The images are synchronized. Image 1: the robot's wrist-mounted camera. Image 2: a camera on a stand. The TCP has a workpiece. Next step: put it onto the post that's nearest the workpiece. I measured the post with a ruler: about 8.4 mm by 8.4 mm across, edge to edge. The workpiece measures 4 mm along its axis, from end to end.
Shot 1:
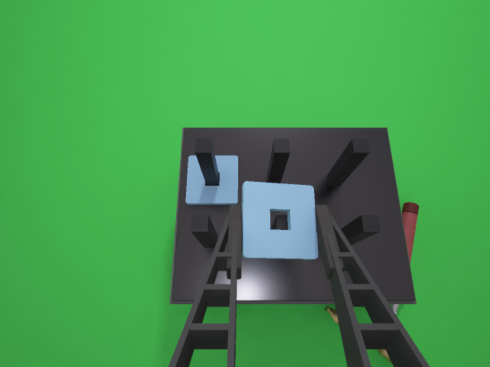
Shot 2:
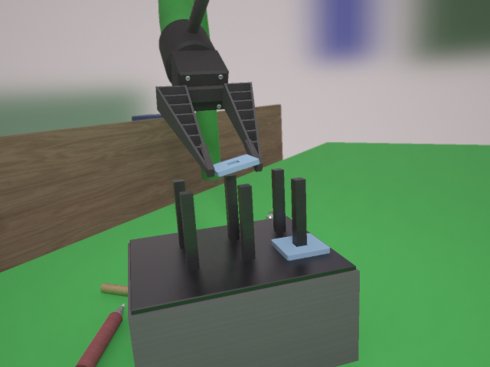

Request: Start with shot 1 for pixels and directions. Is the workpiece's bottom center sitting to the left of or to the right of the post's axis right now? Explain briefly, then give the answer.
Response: Bottom at (277, 221), post at (285, 222)
Gap along the axis ≈ 5.8 mm
Pushed straight on, it lands at (276, 223)
Its miss has a component of 8.6 px left
Scale that way ≈ 2.03 px/mm
Offset = 8.6 / 2.03 = 4.2 mm
Final answer: left
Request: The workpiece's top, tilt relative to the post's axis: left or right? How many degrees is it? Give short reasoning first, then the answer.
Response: Bottom at (277, 221)
10 mm back along its center line: (284, 216)
If it were straight, that would be at (280, 216)
The difference has a component of 4.5 px right
At about 2.25 px/mm, that's 4.5 / 2.25 = 2.0 mm
Its top leans asin(2.0 / 10) = 12° that way, so its bottom points left
Final answer: right, 12 degrees
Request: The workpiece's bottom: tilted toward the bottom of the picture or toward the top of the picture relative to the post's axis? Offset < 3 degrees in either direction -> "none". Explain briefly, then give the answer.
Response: Bottom at (277, 221)
10 mm back along its center line: (284, 216)
If it were straight, that would be at (280, 216)
The difference has a component of 0.4 px toward the bottom of the picture
At about 2.2 px/mm, that's 0.4 / 2.2 = 0.2 mm
Its top leans asin(0.2 / 10) = 1° that way, so its bottom points toward the top of the picture
Final answer: none
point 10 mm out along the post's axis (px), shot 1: (287, 218)
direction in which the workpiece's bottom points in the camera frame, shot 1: [-0.20, 0.30, 0.93]
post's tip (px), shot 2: (229, 174)
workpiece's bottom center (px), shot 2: (234, 167)
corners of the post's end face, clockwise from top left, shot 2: (223, 174), (233, 173), (236, 175), (226, 176)
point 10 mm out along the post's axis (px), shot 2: (229, 162)
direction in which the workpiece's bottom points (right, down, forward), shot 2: [0.25, 0.93, 0.26]
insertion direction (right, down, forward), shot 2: [0.05, 0.97, 0.23]
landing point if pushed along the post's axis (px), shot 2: (234, 174)
